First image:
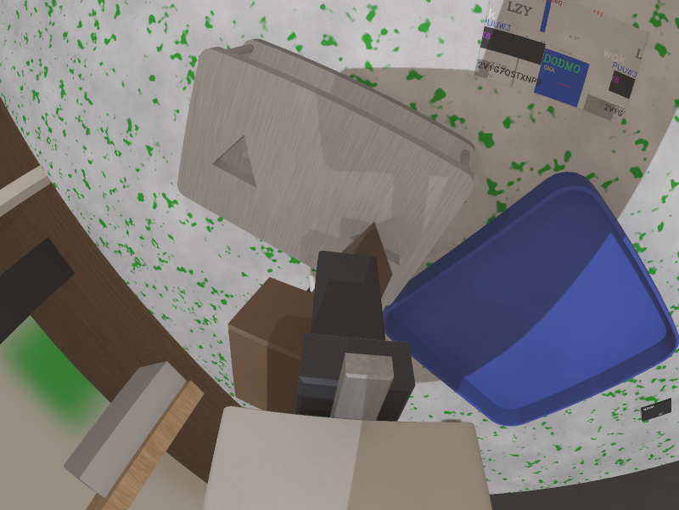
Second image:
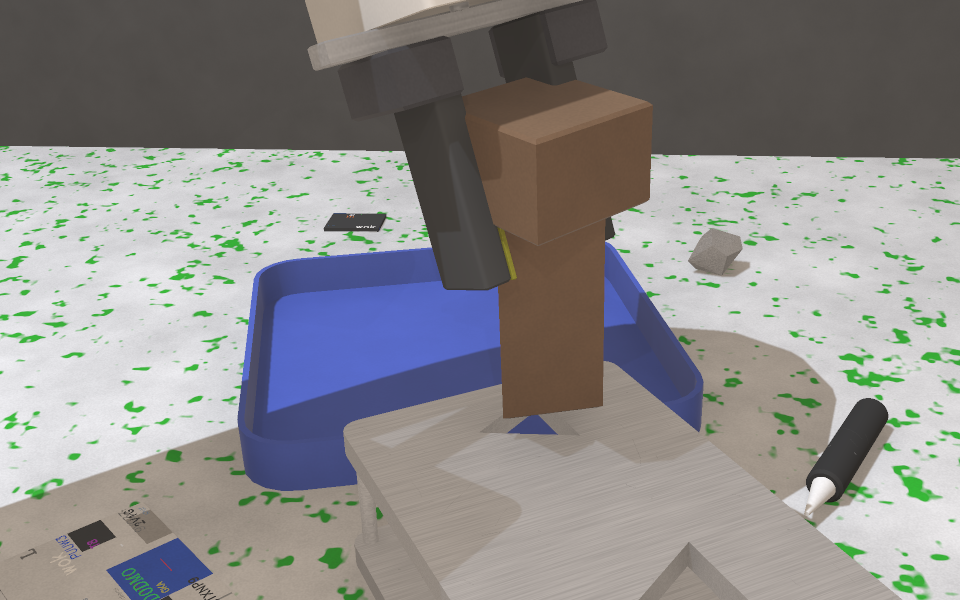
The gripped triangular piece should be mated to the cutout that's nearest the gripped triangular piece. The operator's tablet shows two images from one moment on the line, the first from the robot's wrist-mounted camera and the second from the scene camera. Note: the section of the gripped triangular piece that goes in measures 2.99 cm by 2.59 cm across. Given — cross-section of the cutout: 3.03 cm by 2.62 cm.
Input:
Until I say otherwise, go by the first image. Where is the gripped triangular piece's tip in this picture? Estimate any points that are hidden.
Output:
(368, 250)
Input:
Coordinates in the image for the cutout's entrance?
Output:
(381, 240)
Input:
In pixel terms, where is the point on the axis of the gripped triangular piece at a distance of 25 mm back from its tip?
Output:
(351, 277)
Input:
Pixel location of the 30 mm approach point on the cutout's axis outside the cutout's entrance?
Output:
(366, 275)
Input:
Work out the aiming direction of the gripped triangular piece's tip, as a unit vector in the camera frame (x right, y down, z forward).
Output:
[0.36, -0.50, 0.79]
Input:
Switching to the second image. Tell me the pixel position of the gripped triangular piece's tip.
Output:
(547, 398)
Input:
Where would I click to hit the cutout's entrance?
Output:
(531, 418)
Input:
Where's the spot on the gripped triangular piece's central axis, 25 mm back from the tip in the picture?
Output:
(546, 326)
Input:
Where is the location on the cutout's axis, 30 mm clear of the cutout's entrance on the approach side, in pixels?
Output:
(529, 331)
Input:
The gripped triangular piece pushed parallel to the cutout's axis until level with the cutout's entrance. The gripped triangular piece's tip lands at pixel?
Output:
(547, 421)
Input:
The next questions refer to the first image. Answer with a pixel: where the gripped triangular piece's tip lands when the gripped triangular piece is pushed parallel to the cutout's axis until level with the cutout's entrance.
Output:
(372, 241)
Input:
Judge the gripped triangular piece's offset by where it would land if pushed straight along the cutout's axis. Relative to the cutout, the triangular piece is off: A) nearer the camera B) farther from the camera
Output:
B
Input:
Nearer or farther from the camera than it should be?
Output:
farther
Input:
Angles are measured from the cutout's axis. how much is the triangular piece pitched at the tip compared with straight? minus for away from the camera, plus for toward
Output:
-2.4°
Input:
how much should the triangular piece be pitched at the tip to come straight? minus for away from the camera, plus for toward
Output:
+2.4°
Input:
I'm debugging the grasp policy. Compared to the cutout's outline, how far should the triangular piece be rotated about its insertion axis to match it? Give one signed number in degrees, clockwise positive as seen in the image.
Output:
14.9°
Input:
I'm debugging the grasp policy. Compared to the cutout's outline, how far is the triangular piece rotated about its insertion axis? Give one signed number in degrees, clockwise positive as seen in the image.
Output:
-14.9°
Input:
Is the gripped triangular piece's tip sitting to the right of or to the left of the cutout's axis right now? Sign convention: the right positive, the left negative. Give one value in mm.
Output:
-3.9
